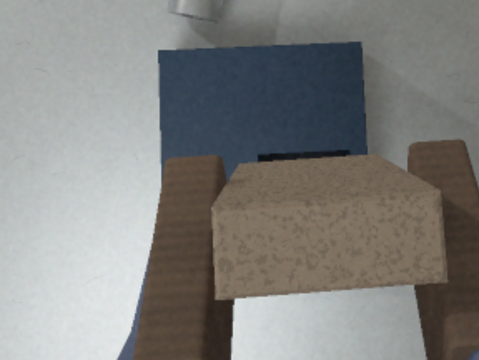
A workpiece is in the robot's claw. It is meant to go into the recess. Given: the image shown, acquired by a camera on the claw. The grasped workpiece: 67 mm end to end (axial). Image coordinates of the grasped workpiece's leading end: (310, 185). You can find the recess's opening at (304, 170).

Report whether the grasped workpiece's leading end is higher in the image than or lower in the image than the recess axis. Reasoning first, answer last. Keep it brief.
Tip at (310, 185), recess at (304, 170)
Gap along the axis ≈ 84.8 mm
Pushed straight in, it lands at (304, 150)
Its miss has a component of 20.5 px toward the top of the picture
Scale that way ≈ 3.0 px/mm
Offset = 20.5 / 3.0 = 6.8 mm
=> Higher
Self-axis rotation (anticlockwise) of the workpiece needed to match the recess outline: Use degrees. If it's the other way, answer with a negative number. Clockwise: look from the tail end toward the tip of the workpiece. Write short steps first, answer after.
Across its tip, its midline runs from (243, 190) to (375, 181)
Matched to the recess, that would run from (243, 189) to (375, 182)
So it's rolled about 1° anticlockwise
=> -1
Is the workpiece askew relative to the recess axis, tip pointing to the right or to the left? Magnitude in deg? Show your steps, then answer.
Tip at (310, 185)
50 mm back along its center line: (322, 223)
If it were straight, that would be at (317, 231)
The difference has a component of 5.7 px to the right
At about 6.43 px/mm, that's 5.7 / 6.43 = 0.9 mm
Its tail end leans asin(0.9 / 50) = 1° that way, so its tip points to the left
=> Left, 1°
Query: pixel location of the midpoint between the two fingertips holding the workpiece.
(318, 196)
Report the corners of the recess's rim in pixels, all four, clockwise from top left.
(257, 154), (350, 149), (352, 187), (258, 192)
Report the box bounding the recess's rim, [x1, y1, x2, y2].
[257, 149, 352, 192]
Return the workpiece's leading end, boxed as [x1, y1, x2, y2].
[242, 157, 377, 214]
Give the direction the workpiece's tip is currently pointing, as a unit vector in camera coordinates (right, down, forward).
[-0.05, 0.12, 0.99]
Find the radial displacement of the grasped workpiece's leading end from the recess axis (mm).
6.8 mm
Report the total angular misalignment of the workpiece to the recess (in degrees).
2°
